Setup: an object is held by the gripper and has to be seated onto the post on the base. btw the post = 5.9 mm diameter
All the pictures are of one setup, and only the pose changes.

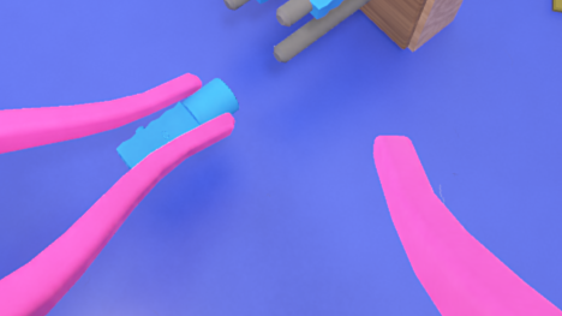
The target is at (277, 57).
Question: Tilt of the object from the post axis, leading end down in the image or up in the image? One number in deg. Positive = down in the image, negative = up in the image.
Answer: 0

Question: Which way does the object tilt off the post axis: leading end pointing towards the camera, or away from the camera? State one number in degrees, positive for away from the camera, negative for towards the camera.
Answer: 0

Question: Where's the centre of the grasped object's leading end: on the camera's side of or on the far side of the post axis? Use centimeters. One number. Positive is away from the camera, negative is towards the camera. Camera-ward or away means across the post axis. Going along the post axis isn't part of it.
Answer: 0.00

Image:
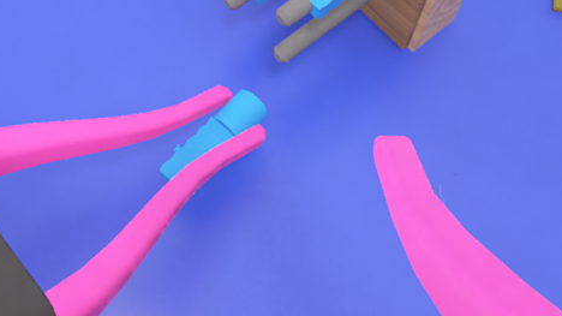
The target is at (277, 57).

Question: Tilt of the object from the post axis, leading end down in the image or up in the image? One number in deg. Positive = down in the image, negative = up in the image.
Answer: -8

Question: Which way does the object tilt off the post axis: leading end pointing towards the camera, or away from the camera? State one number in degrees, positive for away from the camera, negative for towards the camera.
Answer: 3

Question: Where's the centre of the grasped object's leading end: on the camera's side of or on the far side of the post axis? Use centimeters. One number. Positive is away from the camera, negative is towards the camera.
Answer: 0.89

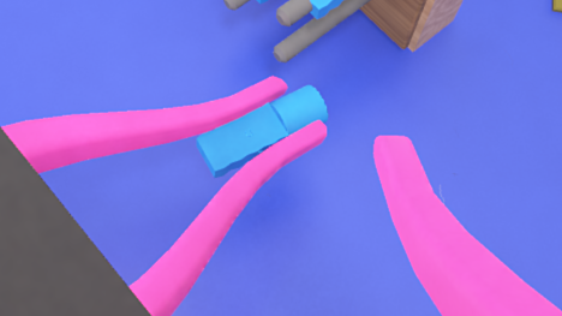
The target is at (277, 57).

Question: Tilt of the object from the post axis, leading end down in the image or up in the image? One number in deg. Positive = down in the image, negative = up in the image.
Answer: 11

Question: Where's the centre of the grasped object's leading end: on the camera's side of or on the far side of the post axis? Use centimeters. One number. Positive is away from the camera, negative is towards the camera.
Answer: -1.25

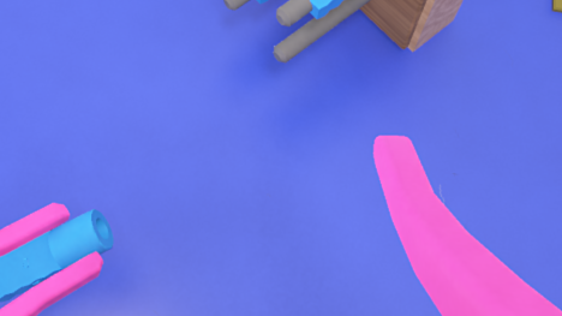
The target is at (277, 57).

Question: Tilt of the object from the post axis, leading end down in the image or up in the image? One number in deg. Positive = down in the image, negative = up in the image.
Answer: 10

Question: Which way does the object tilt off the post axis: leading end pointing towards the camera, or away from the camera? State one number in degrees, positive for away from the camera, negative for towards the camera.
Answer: -24

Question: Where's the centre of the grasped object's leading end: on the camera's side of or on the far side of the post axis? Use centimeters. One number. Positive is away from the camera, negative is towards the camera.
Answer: -0.40
